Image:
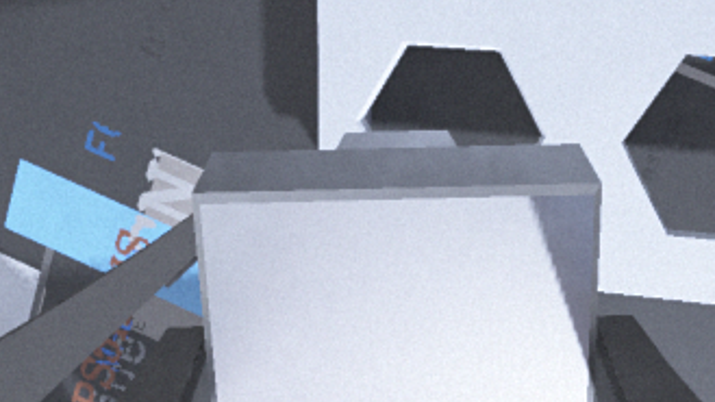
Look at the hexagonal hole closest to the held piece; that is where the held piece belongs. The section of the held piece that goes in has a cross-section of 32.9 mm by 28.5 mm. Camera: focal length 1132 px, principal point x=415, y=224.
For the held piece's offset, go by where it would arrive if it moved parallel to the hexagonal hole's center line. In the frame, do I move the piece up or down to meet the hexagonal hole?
up
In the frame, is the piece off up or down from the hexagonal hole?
down
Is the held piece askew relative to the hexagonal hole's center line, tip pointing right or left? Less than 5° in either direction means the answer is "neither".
left
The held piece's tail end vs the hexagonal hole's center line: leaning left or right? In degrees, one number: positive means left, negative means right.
-15
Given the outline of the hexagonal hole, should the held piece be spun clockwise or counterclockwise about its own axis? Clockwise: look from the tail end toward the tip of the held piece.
clockwise
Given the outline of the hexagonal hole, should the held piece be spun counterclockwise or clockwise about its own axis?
clockwise
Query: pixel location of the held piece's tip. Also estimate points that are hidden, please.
x=398, y=212
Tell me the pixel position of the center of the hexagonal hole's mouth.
x=449, y=128
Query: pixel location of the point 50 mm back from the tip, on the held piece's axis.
x=401, y=346
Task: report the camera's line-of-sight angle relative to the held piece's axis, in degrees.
20°
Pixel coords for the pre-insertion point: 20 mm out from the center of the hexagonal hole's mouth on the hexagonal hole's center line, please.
x=427, y=155
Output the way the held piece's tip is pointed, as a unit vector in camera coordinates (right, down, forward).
[-0.02, -0.35, 0.94]
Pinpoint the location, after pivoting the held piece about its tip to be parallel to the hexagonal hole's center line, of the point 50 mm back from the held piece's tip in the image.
x=300, y=341
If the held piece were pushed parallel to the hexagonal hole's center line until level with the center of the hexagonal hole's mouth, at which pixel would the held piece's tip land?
x=454, y=137
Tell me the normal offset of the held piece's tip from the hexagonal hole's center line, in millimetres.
2.2 mm
